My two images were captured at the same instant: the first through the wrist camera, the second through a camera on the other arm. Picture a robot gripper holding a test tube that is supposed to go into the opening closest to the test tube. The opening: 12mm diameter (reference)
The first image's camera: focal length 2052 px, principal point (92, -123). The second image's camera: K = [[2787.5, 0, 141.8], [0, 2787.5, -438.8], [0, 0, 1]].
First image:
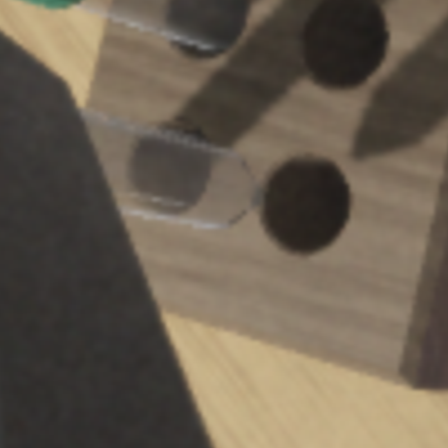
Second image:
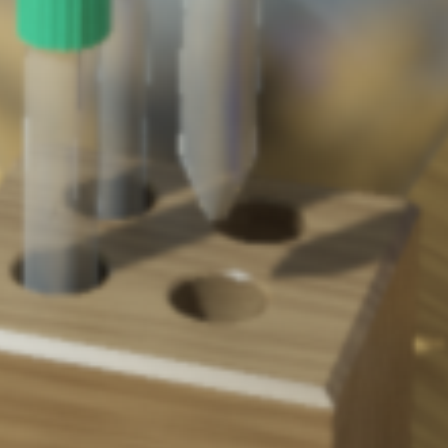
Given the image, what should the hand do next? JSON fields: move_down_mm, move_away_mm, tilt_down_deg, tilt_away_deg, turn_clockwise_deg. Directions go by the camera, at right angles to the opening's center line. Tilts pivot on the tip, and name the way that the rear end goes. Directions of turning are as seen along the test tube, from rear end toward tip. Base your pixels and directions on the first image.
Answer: {"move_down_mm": -0.6, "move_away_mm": -0.5, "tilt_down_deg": 0, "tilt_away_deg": 0, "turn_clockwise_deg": 0}
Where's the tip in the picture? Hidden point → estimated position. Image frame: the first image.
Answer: (254, 196)
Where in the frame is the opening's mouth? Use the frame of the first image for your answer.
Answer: (304, 202)
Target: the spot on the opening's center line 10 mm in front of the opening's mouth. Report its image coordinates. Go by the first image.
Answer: (263, 193)
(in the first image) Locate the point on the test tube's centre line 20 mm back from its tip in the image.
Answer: (162, 176)
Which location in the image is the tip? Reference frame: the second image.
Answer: (215, 216)
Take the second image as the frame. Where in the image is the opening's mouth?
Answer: (218, 296)
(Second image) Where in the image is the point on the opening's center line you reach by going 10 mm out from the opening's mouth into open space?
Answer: (220, 221)
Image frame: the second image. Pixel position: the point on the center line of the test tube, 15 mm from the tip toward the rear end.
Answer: (219, 101)
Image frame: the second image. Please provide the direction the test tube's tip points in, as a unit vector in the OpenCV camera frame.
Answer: [-0.02, 0.97, 0.25]
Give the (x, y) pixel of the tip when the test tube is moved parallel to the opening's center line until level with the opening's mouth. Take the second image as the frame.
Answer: (213, 297)
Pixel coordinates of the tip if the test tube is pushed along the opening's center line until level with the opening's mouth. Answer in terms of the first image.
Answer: (300, 206)
